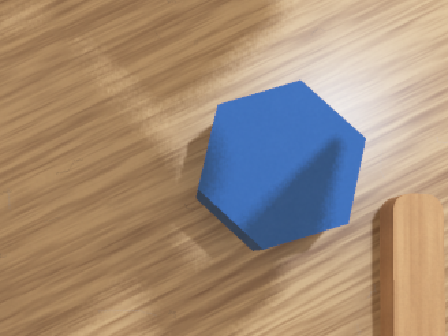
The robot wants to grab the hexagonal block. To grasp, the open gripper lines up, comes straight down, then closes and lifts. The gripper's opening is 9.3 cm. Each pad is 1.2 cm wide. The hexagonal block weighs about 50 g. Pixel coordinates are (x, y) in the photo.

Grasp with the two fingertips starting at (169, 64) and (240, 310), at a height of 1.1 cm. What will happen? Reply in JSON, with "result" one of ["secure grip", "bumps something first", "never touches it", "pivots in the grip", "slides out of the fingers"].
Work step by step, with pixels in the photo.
Way in: clear.
The fingers overlap it by 1.3 cm from their tips.
They meet a corner or a slope.
That's too steep for friction to hold.
Answer: {"result": "slides out of the fingers"}
